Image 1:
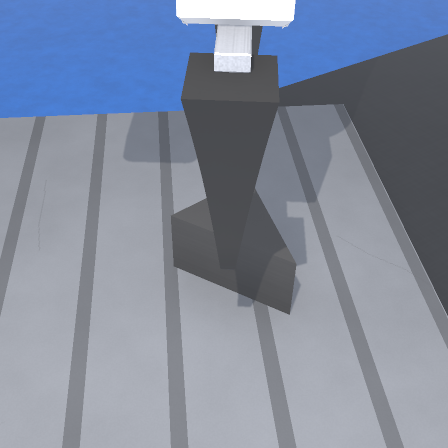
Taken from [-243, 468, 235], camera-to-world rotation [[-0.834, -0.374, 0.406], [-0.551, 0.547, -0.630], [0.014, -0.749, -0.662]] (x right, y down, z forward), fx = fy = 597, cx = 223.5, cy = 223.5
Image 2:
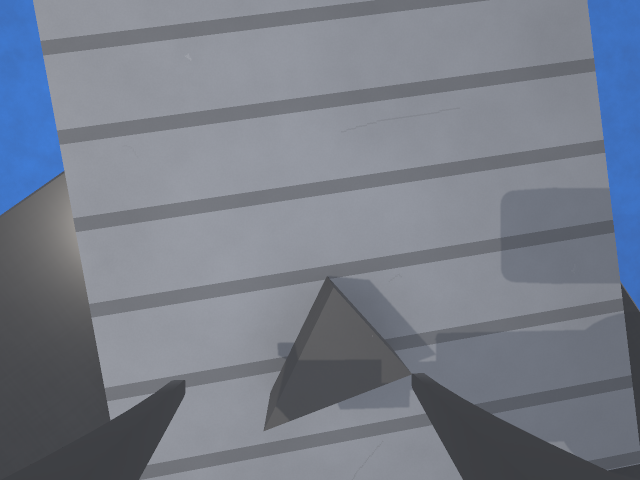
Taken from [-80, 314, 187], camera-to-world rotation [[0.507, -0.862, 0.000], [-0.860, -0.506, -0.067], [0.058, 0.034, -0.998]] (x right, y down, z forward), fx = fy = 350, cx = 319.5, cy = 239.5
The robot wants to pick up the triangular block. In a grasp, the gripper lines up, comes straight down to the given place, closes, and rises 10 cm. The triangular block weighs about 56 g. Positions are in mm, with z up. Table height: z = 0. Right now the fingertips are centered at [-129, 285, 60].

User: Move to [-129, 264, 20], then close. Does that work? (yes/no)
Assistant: yes

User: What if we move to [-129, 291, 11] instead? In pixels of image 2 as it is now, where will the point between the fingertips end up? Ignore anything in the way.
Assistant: [290, 334]

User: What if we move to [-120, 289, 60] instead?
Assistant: [304, 356]
